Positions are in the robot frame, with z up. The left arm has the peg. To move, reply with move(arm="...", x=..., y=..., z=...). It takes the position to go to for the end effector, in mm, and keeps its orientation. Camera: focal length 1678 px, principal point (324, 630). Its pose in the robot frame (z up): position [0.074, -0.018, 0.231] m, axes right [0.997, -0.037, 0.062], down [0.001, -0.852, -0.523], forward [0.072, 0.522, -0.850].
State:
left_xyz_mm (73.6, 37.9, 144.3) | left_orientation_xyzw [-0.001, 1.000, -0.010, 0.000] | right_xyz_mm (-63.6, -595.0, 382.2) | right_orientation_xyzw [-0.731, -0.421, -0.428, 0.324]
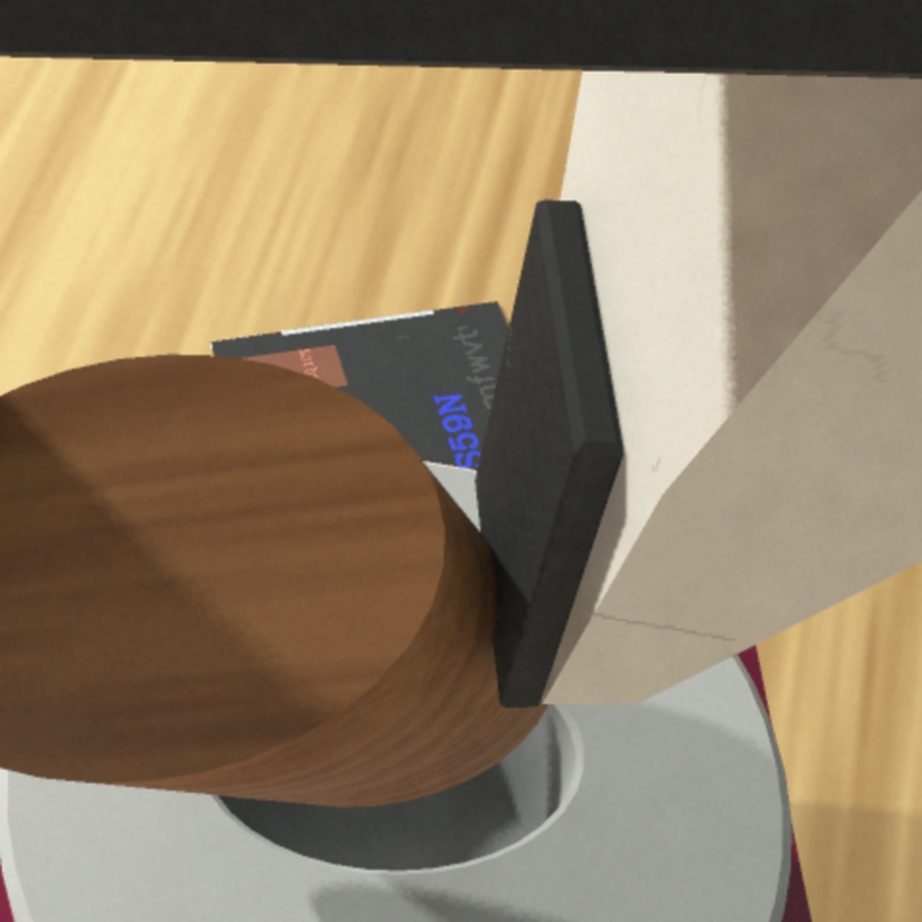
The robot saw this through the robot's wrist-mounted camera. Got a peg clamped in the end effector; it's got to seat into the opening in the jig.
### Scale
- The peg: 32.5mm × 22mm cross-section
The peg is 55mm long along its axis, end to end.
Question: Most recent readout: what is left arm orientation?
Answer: [-0.001, 1.000, -0.010, 0.000]

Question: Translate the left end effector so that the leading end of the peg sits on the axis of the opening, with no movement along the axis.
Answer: move(arm="left", x=77.4, y=38.2, z=144.3)

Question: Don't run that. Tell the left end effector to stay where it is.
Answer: move(arm="left", x=73.6, y=37.9, z=144.3)
